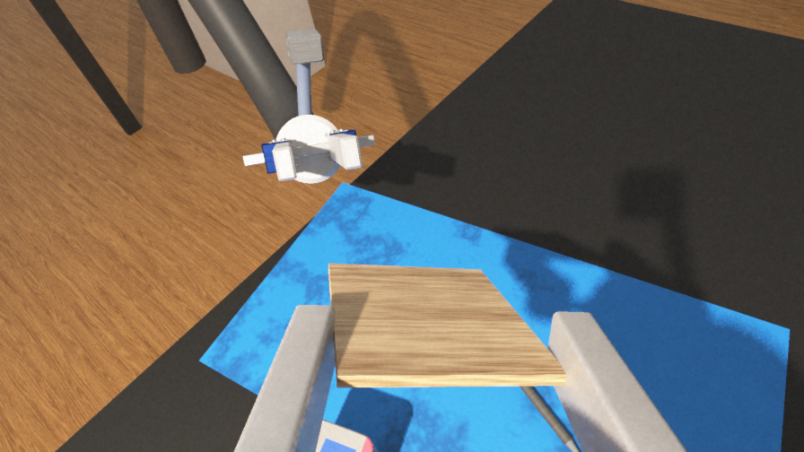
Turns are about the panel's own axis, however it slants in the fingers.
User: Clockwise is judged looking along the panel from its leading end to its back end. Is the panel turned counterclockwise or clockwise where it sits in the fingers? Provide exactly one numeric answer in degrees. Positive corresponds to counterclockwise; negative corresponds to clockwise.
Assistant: 5

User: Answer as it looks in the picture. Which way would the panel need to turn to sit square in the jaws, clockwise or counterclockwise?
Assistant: counterclockwise

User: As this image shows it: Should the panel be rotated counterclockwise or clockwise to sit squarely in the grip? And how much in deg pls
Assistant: counterclockwise, 5°
